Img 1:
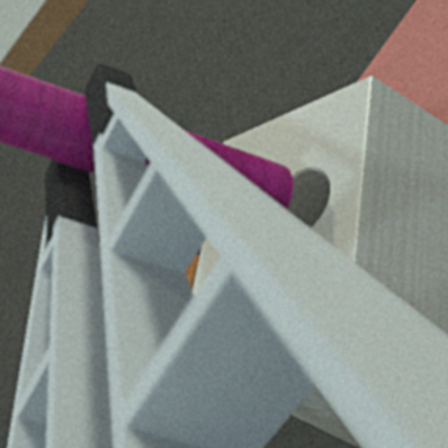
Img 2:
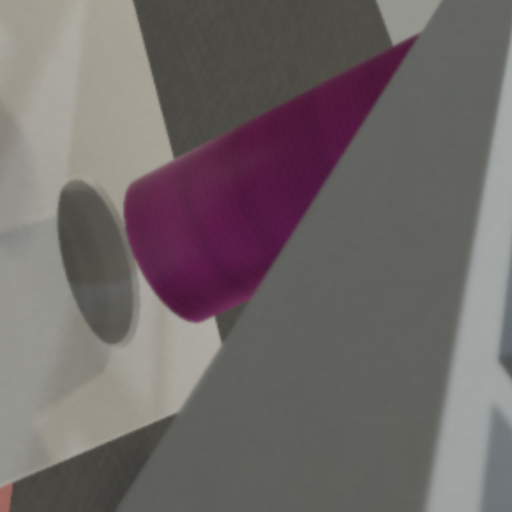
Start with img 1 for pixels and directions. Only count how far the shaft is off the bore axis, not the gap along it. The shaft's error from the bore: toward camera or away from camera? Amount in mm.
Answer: Toward camera, 3.0 mm.

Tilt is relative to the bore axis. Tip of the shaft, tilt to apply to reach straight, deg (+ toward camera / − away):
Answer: -3°

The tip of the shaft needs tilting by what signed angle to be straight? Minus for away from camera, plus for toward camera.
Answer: -3°

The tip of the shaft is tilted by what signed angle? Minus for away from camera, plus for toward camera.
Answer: +3°

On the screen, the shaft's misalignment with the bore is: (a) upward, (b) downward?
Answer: (b) downward

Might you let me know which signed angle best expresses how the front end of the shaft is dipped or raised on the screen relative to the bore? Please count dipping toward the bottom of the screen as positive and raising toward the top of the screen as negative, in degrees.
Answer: -11°

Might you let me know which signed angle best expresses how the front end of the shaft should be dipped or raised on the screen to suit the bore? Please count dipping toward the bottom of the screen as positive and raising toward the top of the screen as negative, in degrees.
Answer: +11°
